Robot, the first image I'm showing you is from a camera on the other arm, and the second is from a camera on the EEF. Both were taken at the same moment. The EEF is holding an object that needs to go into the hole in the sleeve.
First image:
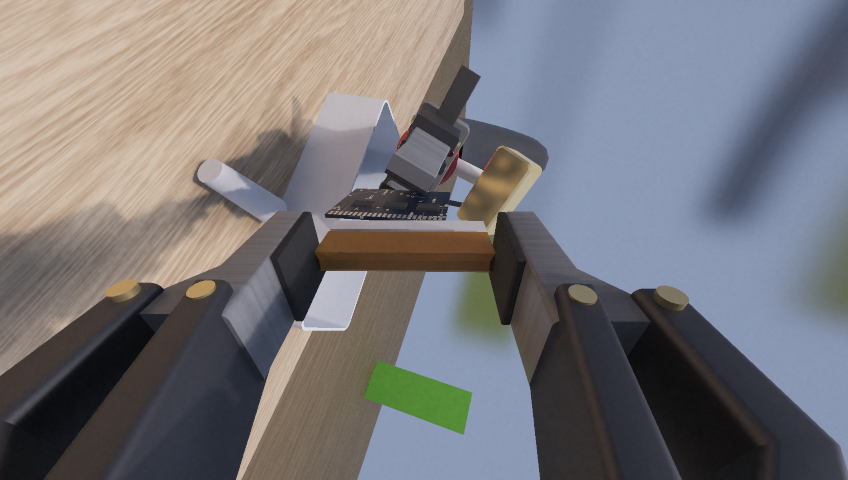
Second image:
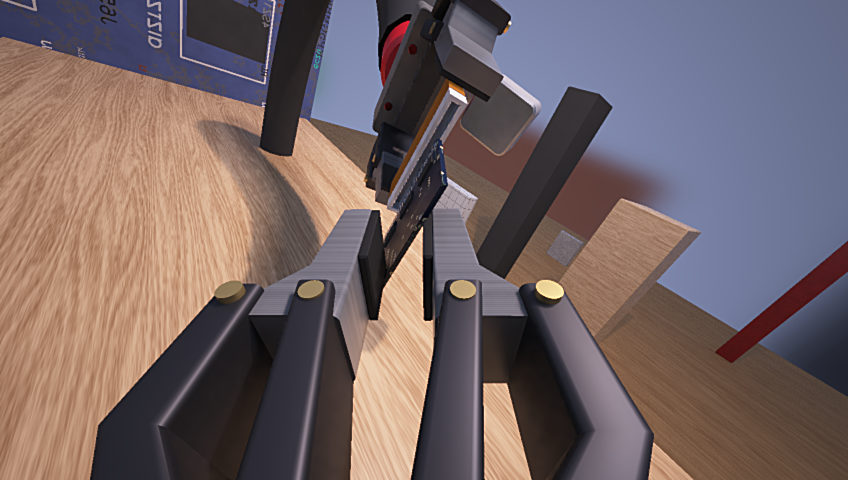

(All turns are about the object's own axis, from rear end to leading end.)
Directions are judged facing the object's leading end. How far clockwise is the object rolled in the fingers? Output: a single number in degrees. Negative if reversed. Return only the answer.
-29
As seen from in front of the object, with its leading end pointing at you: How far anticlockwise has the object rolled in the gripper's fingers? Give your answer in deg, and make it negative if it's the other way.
29
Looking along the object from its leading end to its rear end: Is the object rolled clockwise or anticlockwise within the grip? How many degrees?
anticlockwise, 29 degrees
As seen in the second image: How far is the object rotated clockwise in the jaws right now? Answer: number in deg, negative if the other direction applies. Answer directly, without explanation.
29
